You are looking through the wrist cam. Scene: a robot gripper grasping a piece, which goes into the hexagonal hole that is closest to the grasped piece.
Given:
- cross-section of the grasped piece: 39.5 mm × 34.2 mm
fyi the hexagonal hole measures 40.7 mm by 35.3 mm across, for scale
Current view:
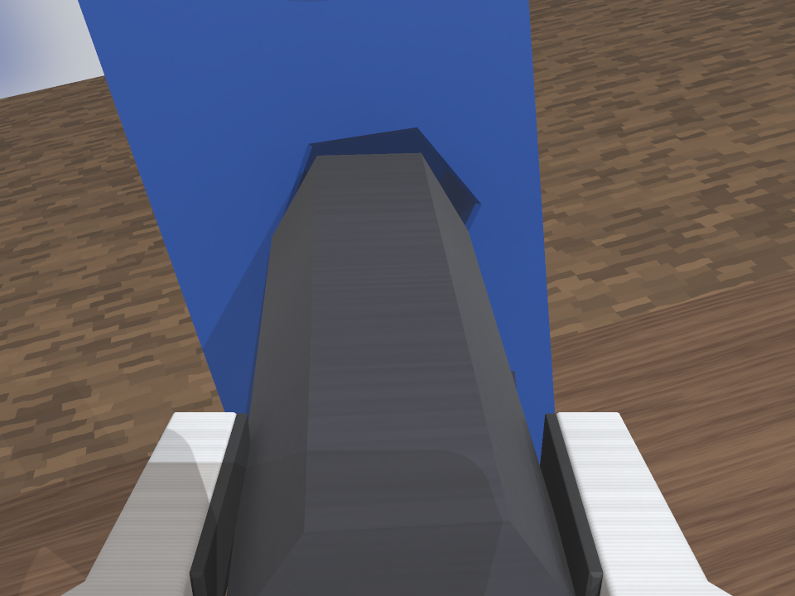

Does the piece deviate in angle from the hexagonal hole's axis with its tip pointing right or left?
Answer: left
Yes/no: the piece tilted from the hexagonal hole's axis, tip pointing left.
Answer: yes
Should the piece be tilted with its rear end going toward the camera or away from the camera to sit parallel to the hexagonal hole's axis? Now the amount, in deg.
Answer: away, 1 deg
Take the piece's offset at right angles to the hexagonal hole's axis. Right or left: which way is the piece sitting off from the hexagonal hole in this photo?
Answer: left
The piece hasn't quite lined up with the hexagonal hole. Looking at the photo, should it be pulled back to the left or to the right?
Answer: It should be pulled back to the right.
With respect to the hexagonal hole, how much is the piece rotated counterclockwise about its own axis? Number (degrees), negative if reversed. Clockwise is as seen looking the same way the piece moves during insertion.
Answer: -9
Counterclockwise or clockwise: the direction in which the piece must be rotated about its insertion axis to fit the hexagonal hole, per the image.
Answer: counterclockwise
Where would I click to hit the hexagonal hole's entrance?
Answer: (378, 219)
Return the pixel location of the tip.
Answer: (370, 233)
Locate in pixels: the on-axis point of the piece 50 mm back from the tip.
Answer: (384, 391)
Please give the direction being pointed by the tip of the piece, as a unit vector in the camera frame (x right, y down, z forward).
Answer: [-0.07, -0.54, 0.84]
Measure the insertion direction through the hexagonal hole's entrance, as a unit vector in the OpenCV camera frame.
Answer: [-0.02, -0.55, 0.84]
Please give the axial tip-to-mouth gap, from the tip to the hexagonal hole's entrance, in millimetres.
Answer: 6 mm
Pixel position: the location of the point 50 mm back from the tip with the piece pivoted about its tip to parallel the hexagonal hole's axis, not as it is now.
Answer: (367, 394)
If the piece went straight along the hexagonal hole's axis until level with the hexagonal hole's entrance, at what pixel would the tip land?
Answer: (371, 220)
